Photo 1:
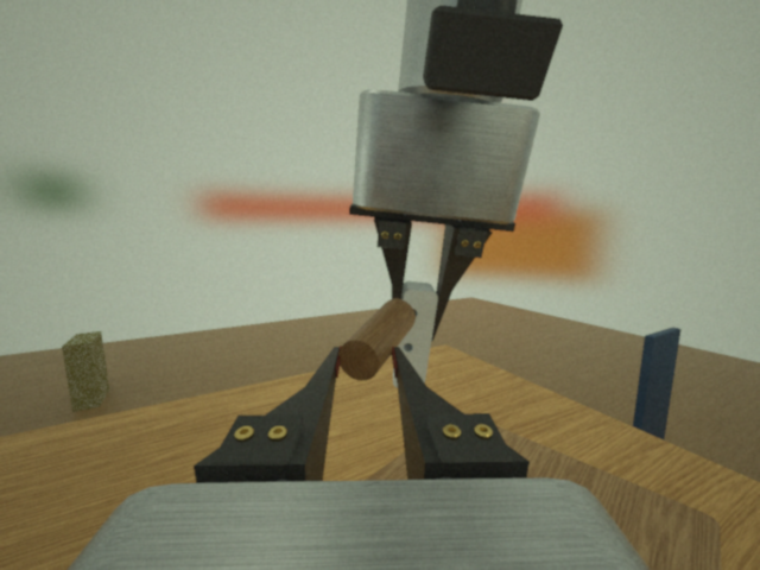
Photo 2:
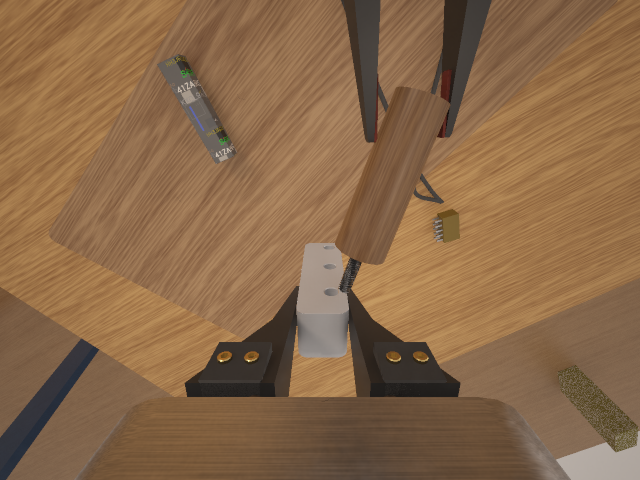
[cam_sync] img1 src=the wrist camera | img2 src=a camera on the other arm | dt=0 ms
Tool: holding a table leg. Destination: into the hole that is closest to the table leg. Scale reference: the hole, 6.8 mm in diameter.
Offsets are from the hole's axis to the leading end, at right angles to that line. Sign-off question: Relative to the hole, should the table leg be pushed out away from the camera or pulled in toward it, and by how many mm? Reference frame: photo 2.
Out away from the camera, 6 mm
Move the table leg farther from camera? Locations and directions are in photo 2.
Yes
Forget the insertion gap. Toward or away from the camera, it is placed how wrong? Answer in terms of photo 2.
Too much toward the camera
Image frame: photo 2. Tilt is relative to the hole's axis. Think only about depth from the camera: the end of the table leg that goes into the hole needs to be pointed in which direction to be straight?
Away from the camera
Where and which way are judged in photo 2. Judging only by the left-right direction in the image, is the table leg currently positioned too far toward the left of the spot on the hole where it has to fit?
No
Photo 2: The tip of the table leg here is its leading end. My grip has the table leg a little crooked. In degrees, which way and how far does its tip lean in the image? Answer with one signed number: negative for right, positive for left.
18°
